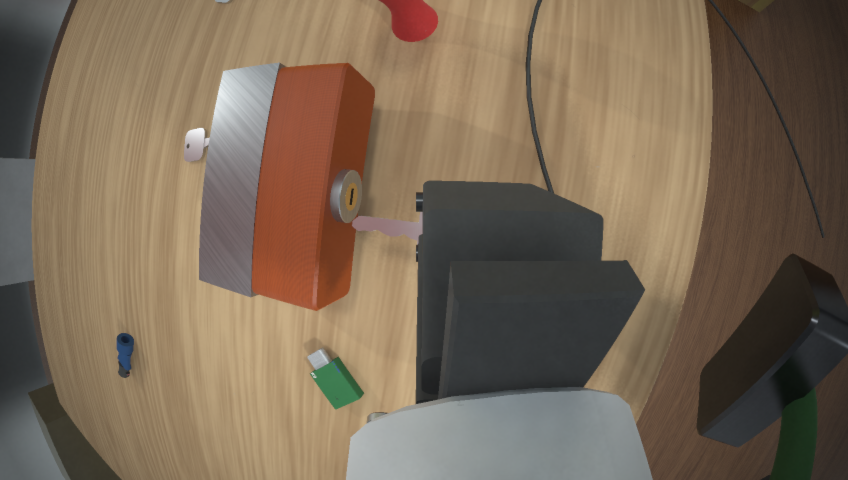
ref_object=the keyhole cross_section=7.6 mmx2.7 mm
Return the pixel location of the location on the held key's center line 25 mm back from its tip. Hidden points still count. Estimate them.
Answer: [410, 230]

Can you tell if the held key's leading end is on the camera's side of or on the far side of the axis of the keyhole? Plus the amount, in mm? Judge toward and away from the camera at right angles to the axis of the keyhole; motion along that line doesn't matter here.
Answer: Camera's side, 15.0 mm

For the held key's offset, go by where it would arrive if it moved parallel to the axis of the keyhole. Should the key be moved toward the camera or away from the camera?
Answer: away from the camera

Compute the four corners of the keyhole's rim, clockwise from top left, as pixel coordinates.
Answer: [351, 188], [353, 188], [351, 205], [349, 205]

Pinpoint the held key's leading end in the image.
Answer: [353, 223]

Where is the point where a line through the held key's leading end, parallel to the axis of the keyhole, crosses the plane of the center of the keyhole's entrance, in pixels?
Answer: [333, 220]

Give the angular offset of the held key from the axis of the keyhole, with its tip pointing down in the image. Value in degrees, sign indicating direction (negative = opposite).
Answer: 1

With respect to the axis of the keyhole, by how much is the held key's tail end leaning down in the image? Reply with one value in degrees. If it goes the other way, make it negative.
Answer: -1

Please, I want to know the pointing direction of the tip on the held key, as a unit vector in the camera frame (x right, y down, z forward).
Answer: [-0.92, -0.13, 0.36]

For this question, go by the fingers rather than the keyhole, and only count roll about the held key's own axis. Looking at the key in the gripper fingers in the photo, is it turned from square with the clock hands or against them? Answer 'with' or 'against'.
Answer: with

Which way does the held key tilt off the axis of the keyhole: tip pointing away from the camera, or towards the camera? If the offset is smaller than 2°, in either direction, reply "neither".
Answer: Away

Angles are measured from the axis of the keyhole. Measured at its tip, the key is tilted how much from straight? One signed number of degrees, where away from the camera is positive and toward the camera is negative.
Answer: +10°

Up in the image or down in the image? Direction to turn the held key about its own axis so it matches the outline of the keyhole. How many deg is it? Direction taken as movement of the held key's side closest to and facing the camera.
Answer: Can't tell exactly from this view: somewhere between 10° up and 18° down. I'd look again from closer, or from another side.

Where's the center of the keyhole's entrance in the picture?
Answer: [351, 196]
